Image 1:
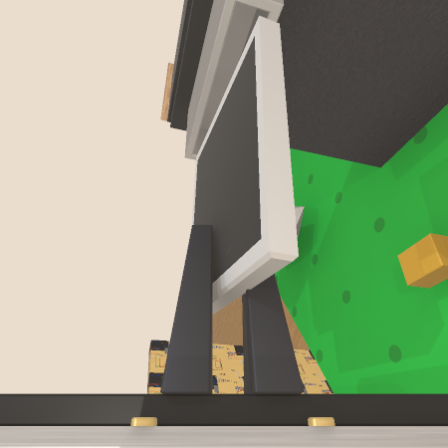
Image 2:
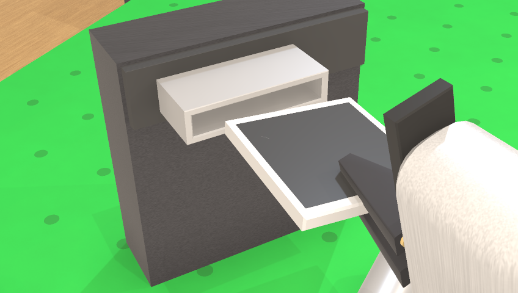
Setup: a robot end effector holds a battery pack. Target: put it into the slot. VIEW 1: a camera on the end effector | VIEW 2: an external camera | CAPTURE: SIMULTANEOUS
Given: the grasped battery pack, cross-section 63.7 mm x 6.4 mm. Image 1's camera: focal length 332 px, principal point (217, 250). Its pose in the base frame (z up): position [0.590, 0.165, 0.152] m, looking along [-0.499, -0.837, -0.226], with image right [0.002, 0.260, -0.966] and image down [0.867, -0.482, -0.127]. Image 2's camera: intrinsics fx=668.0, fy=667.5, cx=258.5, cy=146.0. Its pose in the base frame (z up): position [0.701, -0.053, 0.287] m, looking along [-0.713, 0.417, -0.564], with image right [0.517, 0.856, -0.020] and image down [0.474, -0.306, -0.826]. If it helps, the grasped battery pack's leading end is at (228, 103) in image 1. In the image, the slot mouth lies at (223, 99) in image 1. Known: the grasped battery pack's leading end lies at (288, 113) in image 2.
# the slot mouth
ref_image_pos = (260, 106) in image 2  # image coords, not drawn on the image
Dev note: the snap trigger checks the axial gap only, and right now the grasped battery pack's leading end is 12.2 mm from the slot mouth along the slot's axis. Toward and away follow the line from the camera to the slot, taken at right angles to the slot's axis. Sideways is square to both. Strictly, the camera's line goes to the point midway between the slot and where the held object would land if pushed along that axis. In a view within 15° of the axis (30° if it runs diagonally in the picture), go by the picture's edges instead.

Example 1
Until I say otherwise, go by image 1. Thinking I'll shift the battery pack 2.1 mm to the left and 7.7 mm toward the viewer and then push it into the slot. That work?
Not yet. That move goes the wrong way. Swing the battery pack's tail end 3.1° toward the viewer, pivoting on its leading end. Turn it 4.3° anticlockwise, as seen from its tail end. Move the battery pack 2.1 mm to the left and 7.7 mm away from the viewer. Then push it straight in.
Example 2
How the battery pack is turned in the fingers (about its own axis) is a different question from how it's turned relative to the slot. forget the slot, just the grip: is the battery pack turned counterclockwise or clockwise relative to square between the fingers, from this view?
clockwise
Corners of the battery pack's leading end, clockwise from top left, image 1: (260, 17), (275, 23), (208, 157), (198, 155)
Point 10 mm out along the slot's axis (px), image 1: (223, 116)
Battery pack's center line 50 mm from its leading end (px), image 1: (226, 224)
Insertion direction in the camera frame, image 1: [0.01, -0.89, 0.46]
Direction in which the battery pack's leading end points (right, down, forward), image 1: [0.03, -0.91, 0.41]
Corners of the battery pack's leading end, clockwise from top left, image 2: (226, 121), (347, 98), (346, 106), (225, 130)
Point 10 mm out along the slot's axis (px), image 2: (271, 116)
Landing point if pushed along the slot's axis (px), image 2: (275, 102)
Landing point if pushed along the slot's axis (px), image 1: (228, 81)
